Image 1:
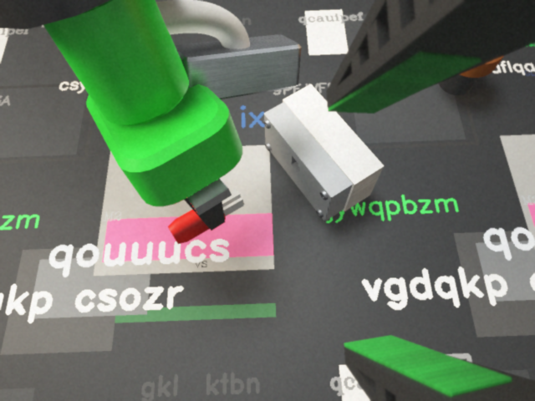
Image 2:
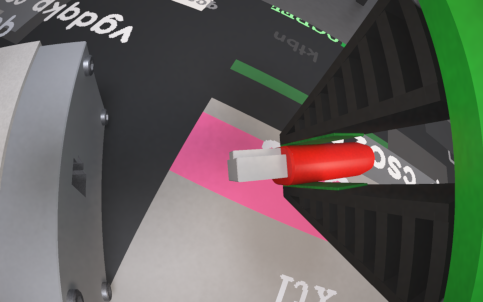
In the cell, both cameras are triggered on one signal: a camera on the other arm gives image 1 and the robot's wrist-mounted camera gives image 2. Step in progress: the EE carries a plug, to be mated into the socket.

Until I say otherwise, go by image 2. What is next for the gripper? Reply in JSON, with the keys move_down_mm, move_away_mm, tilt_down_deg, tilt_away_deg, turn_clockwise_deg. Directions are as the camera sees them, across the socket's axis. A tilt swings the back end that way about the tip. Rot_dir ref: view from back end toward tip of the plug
{"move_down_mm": 0.1, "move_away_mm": -0.1, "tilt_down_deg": 1, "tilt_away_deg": 2, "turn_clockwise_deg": 21}
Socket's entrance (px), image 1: (294, 164)
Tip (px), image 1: (239, 197)
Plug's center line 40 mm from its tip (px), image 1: (186, 227)
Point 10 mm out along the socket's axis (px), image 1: (282, 171)
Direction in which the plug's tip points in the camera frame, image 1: [0.84, -0.49, 0.25]
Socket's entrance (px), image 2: (79, 178)
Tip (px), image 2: (232, 170)
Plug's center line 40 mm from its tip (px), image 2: (342, 160)
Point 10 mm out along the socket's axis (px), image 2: (113, 177)
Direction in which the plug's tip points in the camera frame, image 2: [-0.96, 0.06, -0.28]
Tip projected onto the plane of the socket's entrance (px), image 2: (79, 178)
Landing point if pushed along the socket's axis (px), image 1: (294, 164)
